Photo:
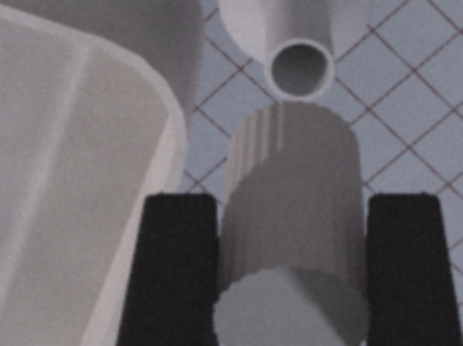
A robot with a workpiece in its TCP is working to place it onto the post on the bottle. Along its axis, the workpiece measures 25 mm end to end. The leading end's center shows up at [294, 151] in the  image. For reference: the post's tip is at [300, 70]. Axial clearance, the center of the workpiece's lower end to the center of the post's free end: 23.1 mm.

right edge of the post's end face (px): [335, 68]
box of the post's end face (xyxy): [264, 37, 336, 102]
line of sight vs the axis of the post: 27 degrees
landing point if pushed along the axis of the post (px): [291, 68]
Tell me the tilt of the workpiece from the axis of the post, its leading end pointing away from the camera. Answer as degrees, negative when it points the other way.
-12
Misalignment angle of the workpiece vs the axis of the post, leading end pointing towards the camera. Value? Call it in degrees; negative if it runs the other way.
12
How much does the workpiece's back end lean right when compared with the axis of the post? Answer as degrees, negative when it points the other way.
-2
